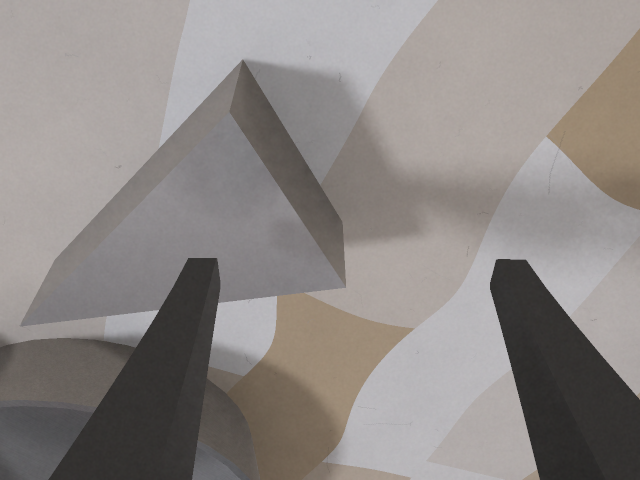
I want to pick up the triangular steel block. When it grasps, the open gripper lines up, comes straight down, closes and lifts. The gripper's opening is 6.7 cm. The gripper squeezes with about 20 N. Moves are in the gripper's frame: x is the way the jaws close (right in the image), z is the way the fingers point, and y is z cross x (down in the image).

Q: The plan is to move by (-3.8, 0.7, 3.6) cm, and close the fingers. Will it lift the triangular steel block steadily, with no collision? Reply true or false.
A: false
